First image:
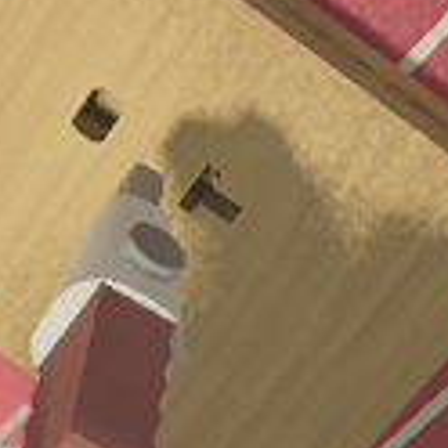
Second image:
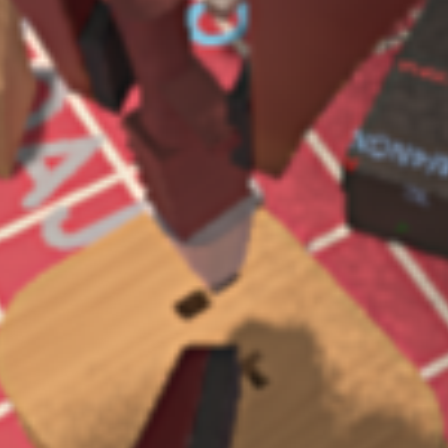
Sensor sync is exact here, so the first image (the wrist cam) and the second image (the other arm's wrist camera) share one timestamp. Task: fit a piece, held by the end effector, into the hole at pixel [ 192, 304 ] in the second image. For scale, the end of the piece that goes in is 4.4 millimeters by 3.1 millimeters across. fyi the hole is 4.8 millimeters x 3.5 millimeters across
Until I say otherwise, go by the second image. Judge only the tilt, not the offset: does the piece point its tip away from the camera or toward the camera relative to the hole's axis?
Away
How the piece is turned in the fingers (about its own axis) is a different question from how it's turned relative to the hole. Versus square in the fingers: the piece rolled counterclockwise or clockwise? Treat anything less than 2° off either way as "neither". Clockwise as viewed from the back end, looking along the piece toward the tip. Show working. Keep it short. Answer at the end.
Across its tip, its midline runs from (207, 289) to (236, 268)
Square in the fingers, that would run from (214, 294) to (229, 263)
So it's rolled about 29° clockwise
Answer: Clockwise
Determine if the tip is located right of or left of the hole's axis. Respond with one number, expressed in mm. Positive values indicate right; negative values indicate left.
4.3
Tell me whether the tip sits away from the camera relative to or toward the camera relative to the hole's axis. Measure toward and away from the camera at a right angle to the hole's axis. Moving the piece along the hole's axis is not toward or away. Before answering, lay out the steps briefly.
The second image: tip at (221, 278), hole at (192, 304)
The first image: tip at (139, 186), hole at (97, 115)
Let g be the gap along the axis, d the offset away from the second image's camera, and s the offset to the right in the second image
s ≈ 4.3 mm
In the second image it looks 2.2 mm out along the axis: 0.56 g + 0.83 d - 0.02 s = 2.2
In the first image it looks 6.6 mm across the axis (right is positive): -0.93 d + 0.37 s = 6.6
Solving: g = 12.1 mm, d = -5.4 mm
Answer: Toward
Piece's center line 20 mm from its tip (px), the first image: (113, 314)
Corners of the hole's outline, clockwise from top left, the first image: (96, 84), (127, 106), (99, 147), (68, 125)
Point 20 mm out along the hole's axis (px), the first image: (44, 186)
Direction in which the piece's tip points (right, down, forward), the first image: [0.15, -0.65, 0.74]
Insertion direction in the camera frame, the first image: [0.25, -0.48, 0.84]
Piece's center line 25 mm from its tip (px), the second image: (199, 192)
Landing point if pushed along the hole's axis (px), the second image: (233, 331)
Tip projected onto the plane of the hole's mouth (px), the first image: (166, 143)
